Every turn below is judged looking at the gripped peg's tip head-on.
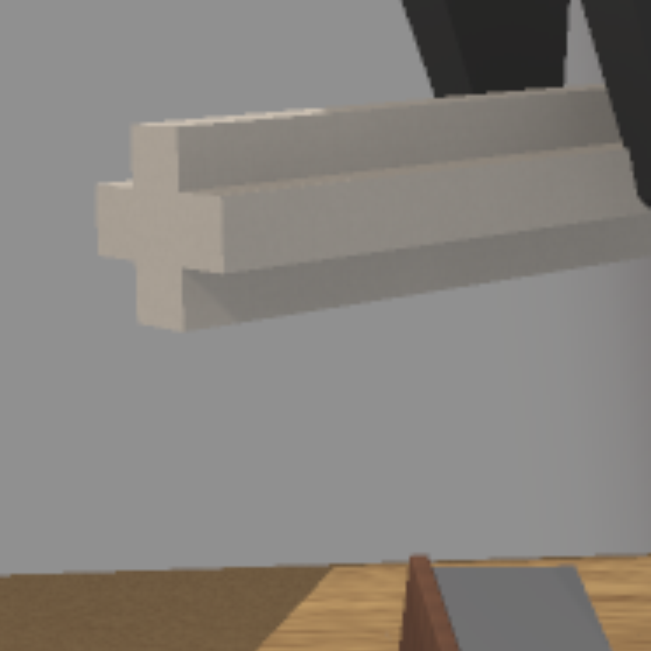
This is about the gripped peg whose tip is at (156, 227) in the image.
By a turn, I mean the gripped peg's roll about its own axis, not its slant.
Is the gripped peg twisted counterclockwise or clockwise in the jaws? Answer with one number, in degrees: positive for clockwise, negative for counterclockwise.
+7
